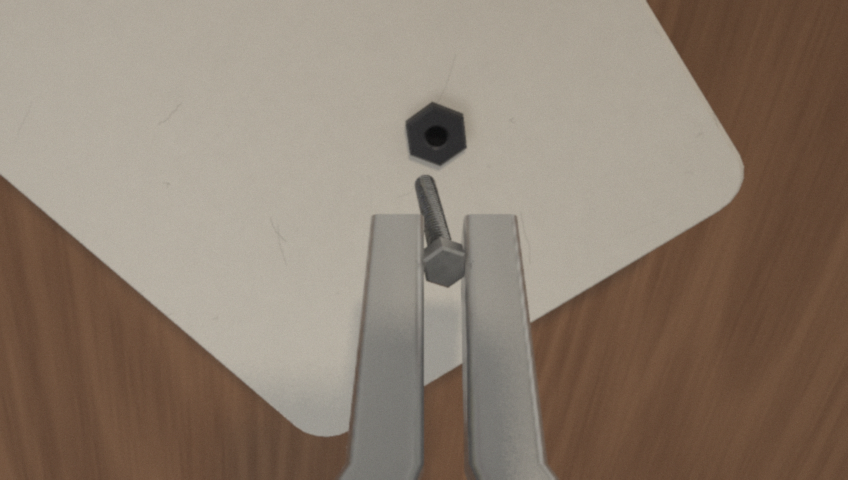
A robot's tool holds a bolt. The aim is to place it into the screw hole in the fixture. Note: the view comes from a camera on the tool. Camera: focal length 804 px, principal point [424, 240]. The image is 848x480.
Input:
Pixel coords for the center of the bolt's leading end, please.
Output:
[424, 183]

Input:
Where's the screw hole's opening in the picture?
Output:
[436, 137]

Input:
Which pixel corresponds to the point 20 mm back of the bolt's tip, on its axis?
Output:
[441, 251]

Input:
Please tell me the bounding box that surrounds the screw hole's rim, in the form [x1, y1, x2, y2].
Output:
[425, 127, 447, 147]

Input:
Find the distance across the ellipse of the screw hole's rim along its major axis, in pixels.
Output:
22 px

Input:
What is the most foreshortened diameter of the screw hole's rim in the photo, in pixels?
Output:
20 px

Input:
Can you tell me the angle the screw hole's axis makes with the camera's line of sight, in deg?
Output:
24°

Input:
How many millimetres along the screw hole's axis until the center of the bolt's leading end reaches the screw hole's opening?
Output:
13.3 mm

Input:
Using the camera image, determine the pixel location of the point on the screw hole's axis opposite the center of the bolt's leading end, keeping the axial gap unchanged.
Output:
[440, 177]

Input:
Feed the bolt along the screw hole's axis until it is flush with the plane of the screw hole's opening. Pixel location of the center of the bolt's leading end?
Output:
[422, 143]

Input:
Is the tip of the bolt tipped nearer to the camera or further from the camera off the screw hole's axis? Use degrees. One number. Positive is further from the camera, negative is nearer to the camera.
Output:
4

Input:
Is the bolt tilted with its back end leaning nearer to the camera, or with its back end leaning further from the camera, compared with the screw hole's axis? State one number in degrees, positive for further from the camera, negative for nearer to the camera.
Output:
-4

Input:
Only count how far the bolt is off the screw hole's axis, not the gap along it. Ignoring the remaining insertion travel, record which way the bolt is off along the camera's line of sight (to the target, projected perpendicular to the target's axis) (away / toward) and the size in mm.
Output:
Away, 0.7 mm

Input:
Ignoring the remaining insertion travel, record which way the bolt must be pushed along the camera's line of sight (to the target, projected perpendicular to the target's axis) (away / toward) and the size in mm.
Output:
Toward, 0.7 mm

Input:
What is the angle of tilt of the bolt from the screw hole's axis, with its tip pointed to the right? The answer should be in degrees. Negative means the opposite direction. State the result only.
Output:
-4

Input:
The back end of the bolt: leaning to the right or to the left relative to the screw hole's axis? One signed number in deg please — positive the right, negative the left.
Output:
4

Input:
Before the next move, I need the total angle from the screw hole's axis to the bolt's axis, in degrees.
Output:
6°

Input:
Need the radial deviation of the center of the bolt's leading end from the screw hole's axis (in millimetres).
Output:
2.3 mm
